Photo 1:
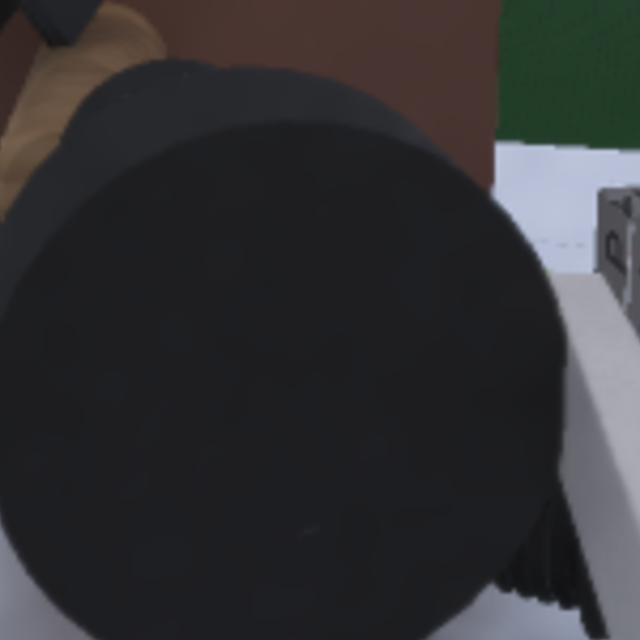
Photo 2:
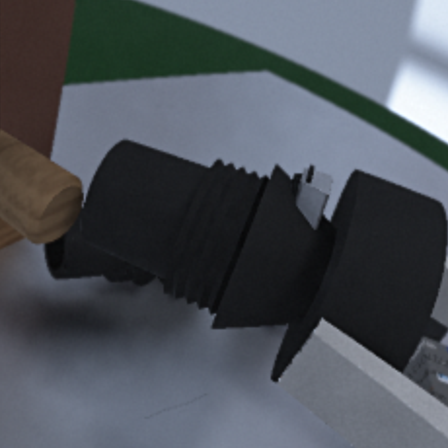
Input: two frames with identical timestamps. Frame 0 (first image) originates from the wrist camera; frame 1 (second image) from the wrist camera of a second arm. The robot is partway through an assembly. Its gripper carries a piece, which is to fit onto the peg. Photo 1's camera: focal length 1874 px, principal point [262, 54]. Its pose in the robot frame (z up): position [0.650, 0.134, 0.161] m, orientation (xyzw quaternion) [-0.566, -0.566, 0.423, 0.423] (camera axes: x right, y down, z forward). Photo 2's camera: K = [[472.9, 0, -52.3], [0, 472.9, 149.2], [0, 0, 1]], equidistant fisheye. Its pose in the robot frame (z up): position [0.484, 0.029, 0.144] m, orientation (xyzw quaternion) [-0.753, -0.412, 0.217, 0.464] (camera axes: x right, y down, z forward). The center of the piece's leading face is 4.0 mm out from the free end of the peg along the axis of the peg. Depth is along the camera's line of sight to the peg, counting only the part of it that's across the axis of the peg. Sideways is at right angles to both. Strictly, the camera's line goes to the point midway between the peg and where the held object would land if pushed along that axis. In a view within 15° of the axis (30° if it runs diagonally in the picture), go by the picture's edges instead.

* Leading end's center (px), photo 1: [170, 171]
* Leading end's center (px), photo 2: [109, 192]
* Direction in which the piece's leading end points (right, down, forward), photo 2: [-0.70, -0.30, 0.65]
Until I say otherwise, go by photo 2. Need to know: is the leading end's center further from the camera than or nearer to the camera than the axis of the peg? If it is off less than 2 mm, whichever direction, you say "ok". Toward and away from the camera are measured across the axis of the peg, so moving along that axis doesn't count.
Further
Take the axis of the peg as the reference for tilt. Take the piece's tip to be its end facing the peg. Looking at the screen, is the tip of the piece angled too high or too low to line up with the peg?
Too low
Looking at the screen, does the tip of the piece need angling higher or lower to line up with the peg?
Higher
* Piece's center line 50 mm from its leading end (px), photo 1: [230, 299]
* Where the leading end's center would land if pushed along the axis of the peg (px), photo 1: [171, 160]
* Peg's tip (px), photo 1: [67, 191]
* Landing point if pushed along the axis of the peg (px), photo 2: [98, 185]
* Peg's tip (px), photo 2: [61, 214]
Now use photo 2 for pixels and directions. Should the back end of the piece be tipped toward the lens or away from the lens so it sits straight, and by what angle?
Toward the lens, 5°
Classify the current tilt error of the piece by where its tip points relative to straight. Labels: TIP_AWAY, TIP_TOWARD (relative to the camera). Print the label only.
TIP_TOWARD
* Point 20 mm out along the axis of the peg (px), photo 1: [50, 252]
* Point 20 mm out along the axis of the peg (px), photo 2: [121, 257]
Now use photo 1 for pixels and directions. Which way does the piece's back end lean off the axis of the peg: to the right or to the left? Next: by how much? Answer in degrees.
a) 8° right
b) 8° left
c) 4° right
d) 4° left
a
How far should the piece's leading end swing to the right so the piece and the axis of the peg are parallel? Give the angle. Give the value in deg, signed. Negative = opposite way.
8
